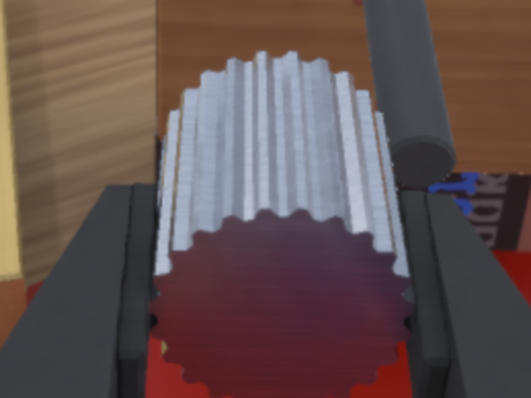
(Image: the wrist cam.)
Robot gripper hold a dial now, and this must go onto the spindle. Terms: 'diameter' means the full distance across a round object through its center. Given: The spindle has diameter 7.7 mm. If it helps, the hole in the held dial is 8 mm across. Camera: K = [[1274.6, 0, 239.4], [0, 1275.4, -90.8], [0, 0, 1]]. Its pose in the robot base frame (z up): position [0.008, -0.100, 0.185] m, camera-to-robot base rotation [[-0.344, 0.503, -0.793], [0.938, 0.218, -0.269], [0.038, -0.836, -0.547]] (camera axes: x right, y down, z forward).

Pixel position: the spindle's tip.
[420, 165]
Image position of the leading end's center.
[275, 146]
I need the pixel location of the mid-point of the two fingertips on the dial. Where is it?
[276, 211]
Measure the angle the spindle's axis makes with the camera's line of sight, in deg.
45 degrees
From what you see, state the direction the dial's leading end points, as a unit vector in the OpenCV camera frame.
[0.01, -0.44, 0.90]
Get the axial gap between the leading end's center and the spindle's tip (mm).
4.8 mm
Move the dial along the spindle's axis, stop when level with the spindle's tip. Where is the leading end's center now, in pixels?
[274, 113]
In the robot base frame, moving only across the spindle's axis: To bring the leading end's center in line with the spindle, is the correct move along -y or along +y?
+y
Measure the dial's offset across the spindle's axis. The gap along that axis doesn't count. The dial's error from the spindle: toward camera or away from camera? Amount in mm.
Toward camera, 9.2 mm.
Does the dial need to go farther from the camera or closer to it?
Farther from the camera, by 9.2 mm.
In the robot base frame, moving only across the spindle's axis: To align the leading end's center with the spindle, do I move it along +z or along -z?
-z
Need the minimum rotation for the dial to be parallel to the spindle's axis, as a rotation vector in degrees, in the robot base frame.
[-2, 7, 1]
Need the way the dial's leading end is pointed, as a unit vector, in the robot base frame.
[-0.93, -0.33, -0.13]
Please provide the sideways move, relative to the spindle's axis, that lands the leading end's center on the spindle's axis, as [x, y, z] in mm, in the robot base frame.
[-5.5, 15.0, -6.7]
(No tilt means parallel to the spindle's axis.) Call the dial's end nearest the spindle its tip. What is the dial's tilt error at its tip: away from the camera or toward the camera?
The tip is off by 7° away from the camera.
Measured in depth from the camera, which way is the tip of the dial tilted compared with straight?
Away from the camera
